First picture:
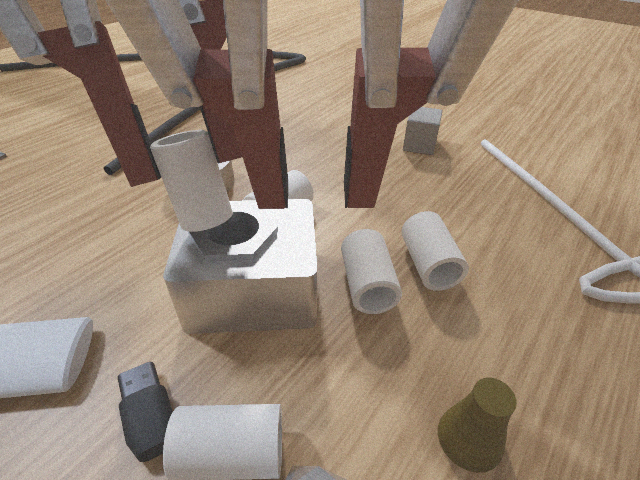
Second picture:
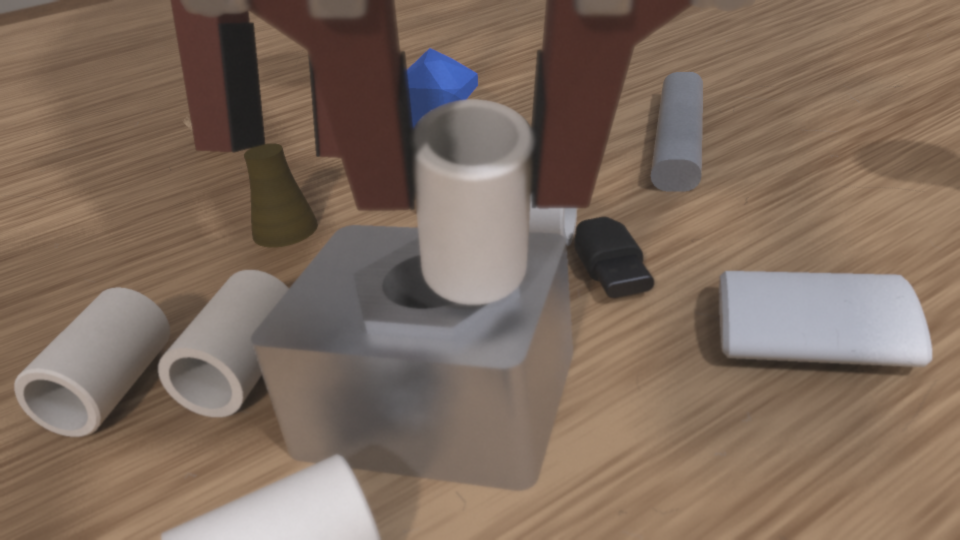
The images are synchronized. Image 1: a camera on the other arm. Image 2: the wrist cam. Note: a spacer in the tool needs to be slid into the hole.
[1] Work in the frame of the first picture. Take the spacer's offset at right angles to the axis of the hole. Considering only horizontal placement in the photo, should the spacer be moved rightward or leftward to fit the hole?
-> It should be moved rightward.
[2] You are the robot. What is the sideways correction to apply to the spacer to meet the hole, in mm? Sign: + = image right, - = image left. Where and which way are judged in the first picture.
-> +8.5 mm
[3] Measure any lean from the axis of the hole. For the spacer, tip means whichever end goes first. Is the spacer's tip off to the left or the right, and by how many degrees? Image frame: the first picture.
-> The right, 7°
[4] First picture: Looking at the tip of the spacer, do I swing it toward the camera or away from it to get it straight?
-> Away
